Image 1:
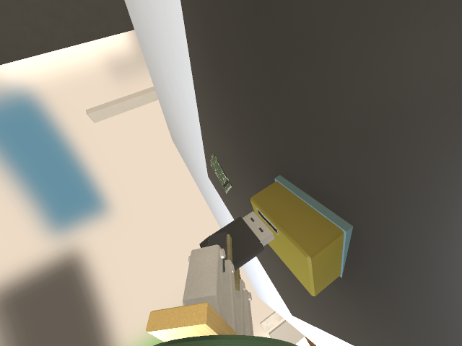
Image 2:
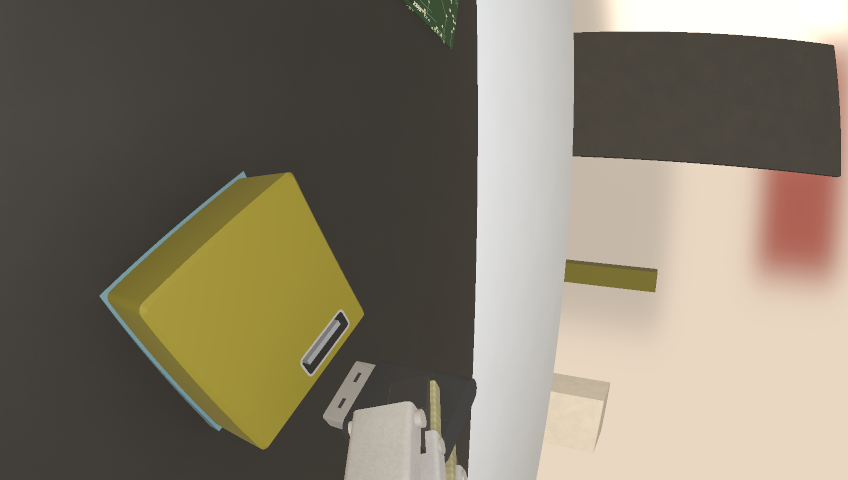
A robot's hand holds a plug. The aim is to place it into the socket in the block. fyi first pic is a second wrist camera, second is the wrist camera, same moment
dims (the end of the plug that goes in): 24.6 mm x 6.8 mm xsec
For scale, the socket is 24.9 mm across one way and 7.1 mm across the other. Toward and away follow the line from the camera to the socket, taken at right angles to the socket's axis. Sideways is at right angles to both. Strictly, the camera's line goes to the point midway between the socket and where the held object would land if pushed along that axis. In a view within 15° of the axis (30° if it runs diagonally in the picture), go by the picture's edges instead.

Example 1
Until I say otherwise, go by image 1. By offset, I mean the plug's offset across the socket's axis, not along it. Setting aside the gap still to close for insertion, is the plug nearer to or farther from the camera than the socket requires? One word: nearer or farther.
nearer
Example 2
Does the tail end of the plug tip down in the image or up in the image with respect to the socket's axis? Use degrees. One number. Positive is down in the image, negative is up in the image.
-0.8
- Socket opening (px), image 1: [266, 220]
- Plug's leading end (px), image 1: [263, 224]
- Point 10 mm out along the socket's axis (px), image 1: [256, 228]
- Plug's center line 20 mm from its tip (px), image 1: [239, 240]
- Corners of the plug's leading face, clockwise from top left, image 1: [252, 210], [273, 233], [275, 239], [254, 216]
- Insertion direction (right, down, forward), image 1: [0.84, -0.50, 0.20]
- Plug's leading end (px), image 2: [343, 392]
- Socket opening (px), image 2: [325, 342]
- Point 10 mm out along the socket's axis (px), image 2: [347, 347]
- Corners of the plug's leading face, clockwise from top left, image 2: [356, 359], [364, 370], [331, 426], [321, 416]
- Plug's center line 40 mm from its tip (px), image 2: [445, 417]
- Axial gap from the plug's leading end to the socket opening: 7.5 mm
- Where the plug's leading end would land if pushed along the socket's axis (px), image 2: [328, 388]
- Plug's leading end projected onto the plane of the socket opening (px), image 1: [271, 218]
